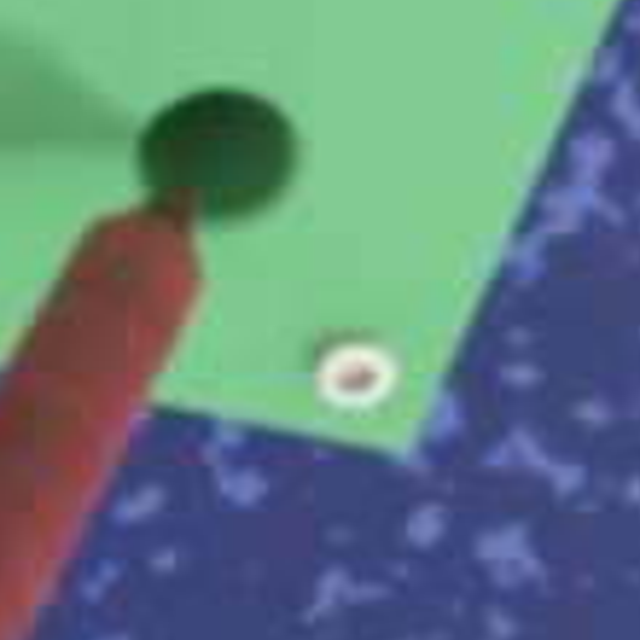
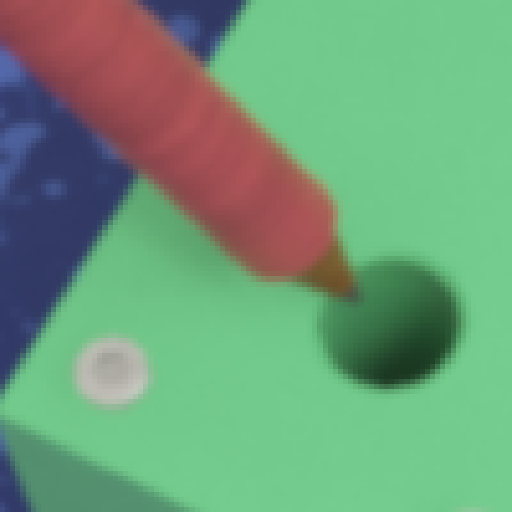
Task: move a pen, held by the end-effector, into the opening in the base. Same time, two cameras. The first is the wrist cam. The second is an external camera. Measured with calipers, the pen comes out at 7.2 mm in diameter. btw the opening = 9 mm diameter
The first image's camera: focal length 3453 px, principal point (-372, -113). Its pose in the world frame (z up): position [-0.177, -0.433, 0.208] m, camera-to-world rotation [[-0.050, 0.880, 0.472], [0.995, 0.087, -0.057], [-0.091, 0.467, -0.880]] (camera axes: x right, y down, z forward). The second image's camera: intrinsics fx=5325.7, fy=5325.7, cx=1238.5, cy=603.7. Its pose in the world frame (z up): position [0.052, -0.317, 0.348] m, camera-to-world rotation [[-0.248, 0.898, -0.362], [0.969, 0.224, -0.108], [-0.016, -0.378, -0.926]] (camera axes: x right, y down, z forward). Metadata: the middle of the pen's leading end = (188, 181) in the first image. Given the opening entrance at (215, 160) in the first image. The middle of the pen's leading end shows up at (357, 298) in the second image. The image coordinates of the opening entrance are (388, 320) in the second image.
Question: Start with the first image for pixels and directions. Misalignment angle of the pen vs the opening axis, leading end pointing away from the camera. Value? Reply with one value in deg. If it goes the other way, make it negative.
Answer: 8.0
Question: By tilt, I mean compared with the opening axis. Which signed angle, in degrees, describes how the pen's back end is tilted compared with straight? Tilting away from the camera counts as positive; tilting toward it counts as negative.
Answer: -8.0°
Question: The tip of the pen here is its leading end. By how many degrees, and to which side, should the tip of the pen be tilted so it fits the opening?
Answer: 22.9° to the left
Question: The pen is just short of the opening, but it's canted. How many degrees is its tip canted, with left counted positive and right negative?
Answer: -22.9°
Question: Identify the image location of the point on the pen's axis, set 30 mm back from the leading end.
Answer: (15, 491)
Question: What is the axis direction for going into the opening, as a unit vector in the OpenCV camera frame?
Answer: [0.00, -0.49, 0.87]
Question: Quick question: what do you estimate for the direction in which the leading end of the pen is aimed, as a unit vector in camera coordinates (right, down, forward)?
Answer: [0.41, -0.43, 0.80]
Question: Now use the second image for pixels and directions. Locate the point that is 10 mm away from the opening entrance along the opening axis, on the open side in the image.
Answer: (375, 257)
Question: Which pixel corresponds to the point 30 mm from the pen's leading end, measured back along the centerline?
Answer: (112, 64)
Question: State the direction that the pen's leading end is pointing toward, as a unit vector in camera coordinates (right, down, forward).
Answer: [0.34, 0.41, 0.85]
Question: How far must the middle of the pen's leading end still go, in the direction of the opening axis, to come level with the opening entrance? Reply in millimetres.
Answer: 2.2 mm
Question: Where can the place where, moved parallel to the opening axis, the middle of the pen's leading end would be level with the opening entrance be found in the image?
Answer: (360, 312)
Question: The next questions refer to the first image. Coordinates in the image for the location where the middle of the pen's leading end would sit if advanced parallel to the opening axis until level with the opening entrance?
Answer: (182, 159)
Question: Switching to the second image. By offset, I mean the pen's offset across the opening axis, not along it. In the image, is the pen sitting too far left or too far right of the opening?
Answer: Left
